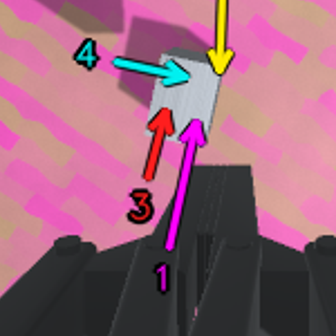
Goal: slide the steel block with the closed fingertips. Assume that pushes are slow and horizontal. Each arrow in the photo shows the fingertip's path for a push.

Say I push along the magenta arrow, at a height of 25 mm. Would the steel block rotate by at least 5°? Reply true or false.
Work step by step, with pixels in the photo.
The push goes from [169, 247] to [196, 123].
In the photo, it goes mostly up.
The center of mass is at [188, 93]. Projected to the push's height, it's at [185, 97].
The push's line passes right of the center of mass.
Pushing up, right of the center of mass, turns it counterclockwise.
Answer: true
